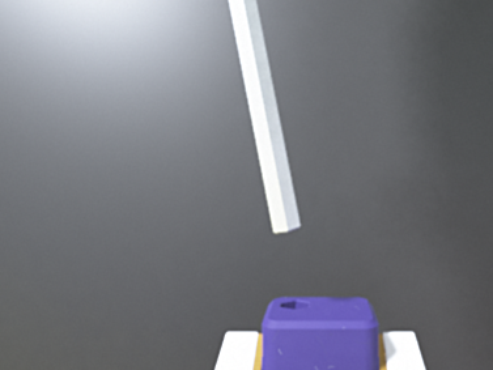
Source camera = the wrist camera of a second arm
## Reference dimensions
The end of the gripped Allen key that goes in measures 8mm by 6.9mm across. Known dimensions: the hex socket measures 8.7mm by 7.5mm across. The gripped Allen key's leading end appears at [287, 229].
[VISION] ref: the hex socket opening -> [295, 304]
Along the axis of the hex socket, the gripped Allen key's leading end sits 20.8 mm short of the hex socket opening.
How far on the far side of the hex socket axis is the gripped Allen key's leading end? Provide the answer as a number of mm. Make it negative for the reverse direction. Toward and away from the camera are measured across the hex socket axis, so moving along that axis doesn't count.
-7.2

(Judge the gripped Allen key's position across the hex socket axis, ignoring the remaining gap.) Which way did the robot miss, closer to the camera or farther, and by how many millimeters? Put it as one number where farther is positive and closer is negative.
-7.2 mm

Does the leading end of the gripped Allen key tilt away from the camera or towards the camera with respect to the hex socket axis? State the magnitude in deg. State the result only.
1° away

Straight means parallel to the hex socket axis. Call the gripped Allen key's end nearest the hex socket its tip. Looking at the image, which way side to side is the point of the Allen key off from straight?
Right

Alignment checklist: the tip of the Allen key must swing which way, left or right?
left

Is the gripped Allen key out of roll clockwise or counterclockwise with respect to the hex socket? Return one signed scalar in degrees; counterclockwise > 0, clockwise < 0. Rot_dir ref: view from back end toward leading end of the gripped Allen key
+6

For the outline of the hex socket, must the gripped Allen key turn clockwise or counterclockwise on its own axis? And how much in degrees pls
6° clockwise

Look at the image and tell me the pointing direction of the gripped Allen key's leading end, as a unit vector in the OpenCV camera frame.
[0.20, 0.98, -0.07]

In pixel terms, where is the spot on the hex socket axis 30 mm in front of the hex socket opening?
[295, 192]

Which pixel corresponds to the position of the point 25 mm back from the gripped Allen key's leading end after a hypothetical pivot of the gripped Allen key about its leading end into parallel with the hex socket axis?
[287, 134]

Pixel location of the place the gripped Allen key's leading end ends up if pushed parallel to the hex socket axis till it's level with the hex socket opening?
[286, 312]
